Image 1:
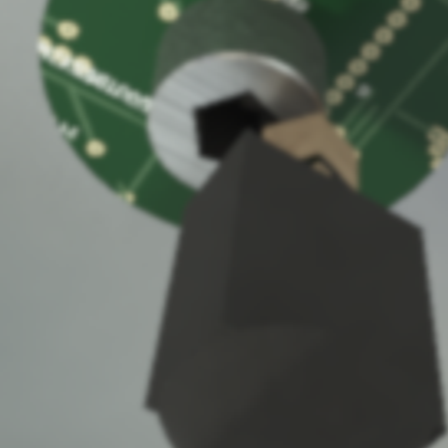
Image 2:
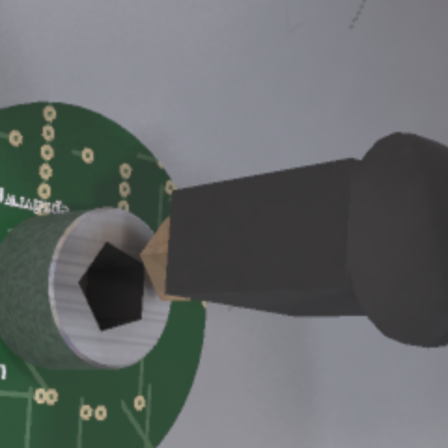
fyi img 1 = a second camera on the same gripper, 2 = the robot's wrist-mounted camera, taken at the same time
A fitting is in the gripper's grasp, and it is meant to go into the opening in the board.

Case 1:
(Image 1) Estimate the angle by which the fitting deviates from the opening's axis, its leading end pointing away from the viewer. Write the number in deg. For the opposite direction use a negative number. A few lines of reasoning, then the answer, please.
Leading end at [306, 150]
30 mm back along its center line: [298, 357]
If it were straight, that would be at [304, 360]
The difference has a component of 2.7 px toward the viewer
At about 7.51 px/mm, that's 2.7 / 7.51 = 0.4 mm
Its back end leans asin(0.4 / 30) = 1° that way, so its leading end points away from the viewer
=> +1

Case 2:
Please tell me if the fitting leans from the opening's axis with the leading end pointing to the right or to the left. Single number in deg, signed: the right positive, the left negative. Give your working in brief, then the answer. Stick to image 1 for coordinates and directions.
Leading end at [306, 150]
30 mm back along its center line: [298, 357]
If it were straight, that would be at [304, 360]
The difference has a component of 5.6 px to the left
At about 11.15 px/mm, that's 5.6 / 11.15 = 0.5 mm
Its back end leans asin(0.5 / 30) = 1° that way, so its leading end points to the right
=> +1
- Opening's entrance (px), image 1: [237, 132]
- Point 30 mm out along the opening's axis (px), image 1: [223, 334]
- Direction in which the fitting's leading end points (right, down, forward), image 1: [0.03, -0.74, 0.67]
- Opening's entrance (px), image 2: [114, 287]
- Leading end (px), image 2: [171, 261]
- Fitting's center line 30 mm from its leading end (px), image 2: [364, 245]
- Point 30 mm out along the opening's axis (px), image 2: [306, 277]
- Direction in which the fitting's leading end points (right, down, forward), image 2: [-0.71, 0.04, 0.70]
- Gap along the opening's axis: 2.9 mm
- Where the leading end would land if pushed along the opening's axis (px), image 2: [155, 262]
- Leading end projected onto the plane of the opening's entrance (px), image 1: [306, 134]
